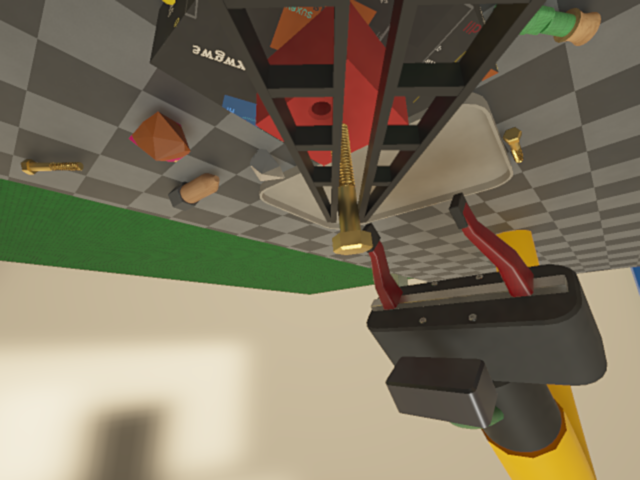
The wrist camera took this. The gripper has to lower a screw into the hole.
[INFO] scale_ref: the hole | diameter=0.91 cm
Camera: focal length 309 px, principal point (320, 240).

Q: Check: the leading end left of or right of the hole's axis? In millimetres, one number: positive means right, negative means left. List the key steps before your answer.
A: Leading end at (337, 128), hole at (321, 111)
Gap along the axis ≈ 16.9 mm
Pushed straight in, it lands at (336, 94)
Its miss has a component of 15.3 px right
Scale that way ≈ 2.3 px/mm
Offset = 15.3 / 2.3 = 6.7 mm
So: +6.7
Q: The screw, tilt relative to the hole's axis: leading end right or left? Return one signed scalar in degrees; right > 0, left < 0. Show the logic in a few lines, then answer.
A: Leading end at (337, 128)
50 mm back along its center line: (352, 248)
If it were straight, that would be at (344, 247)
The difference has a component of 8.8 px right
At about 2.79 px/mm, that's 8.8 / 2.79 = 3.2 mm
Its rear end leans asin(3.2 / 50) = 4° that way, so its leading end points left
So: -4
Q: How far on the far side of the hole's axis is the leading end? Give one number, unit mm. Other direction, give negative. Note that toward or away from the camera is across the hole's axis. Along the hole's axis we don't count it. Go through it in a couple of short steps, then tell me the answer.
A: Leading end at (337, 128), hole at (321, 111)
Gap along the axis ≈ 16.9 mm
Pushed straight in, it lands at (336, 94)
Its miss has a component of 15.8 px toward the camera
Scale that way ≈ 1.66 px/mm
Offset = 15.8 / 1.66 = 9.5 mm
So: -9.5
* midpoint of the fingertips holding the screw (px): (346, 216)
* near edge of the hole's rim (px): (321, 104)
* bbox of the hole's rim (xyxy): [311, 104, 331, 118]
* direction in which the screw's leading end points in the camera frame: [-0.09, -0.97, 0.24]
